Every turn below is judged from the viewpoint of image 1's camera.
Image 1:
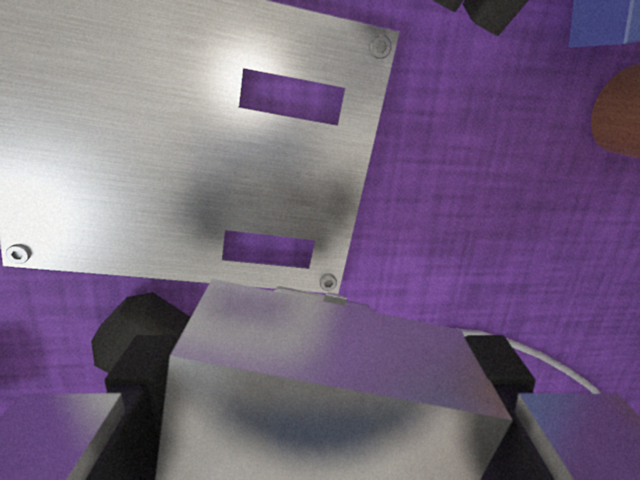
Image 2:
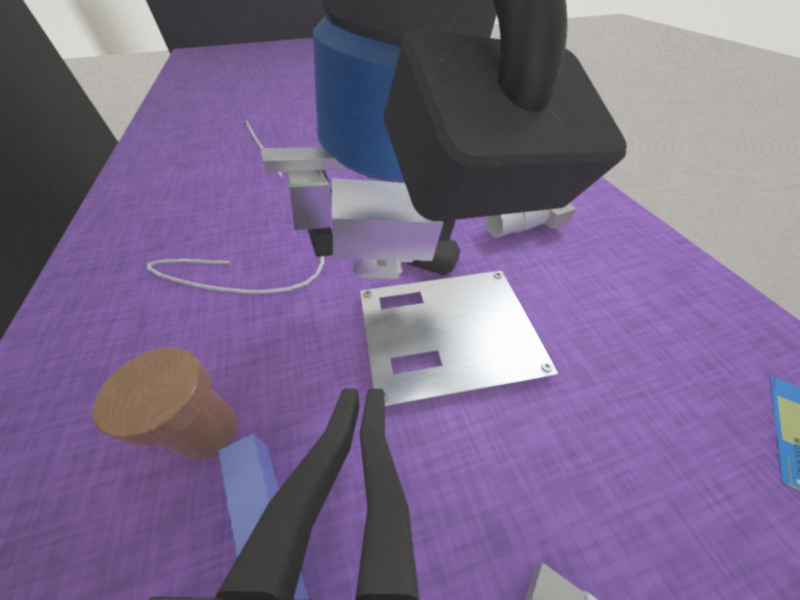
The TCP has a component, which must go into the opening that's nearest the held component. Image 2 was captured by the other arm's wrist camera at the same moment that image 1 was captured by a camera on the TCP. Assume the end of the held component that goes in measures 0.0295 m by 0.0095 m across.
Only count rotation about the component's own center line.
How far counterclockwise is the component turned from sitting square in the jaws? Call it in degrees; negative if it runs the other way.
-13
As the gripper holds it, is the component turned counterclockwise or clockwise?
clockwise
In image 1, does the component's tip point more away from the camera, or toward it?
away
